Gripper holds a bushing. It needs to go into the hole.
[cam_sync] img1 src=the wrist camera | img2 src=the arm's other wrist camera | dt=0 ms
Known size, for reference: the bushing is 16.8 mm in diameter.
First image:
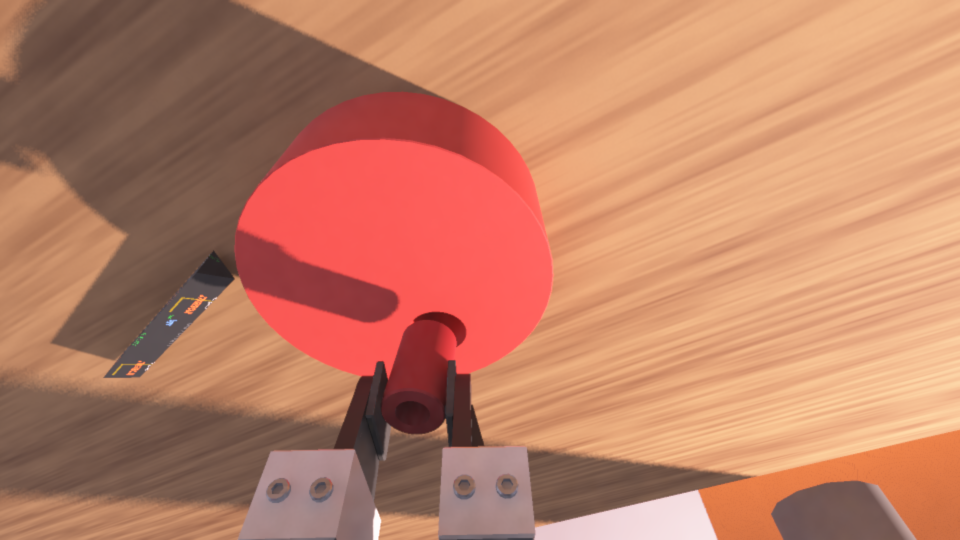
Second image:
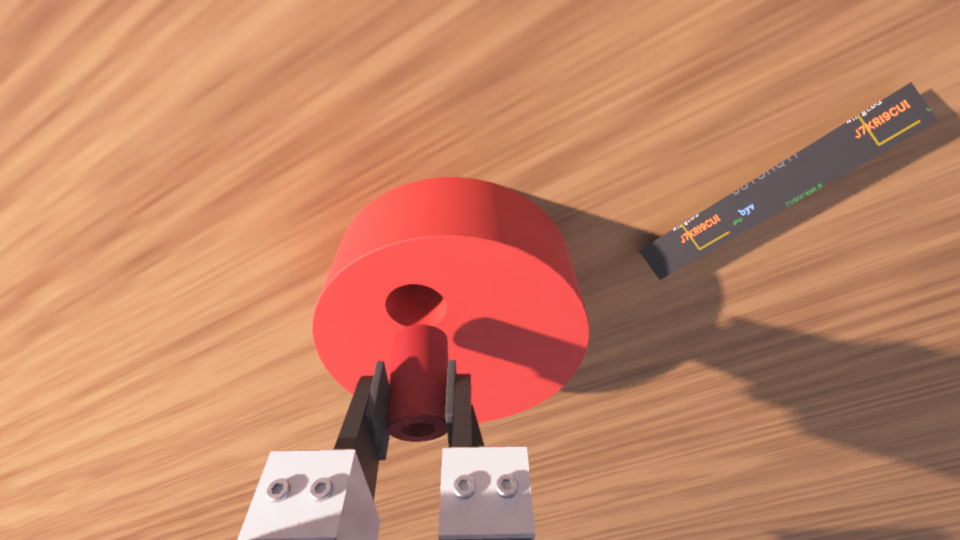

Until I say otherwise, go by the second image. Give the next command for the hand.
Swing the bushing's tail end 5 degrees left and 8 degrees closer to the camera, pivoting on its leading end. Move the bushing 3 mm left and 5 mm closer to the camera. Then push it straight in.
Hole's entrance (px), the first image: (437, 332)
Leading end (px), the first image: (429, 341)
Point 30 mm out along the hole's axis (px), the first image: (431, 412)
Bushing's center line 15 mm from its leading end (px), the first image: (421, 376)
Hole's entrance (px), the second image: (416, 307)
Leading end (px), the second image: (420, 340)
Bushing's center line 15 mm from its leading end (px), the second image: (419, 385)
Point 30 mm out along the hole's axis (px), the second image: (404, 387)
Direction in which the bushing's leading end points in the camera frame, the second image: [-0.08, -0.73, 0.67]
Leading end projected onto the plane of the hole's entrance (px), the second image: (422, 319)
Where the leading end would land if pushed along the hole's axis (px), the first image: (431, 320)
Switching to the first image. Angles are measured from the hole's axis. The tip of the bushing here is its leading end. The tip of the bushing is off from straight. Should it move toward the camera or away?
toward
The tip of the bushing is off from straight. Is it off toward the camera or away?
away
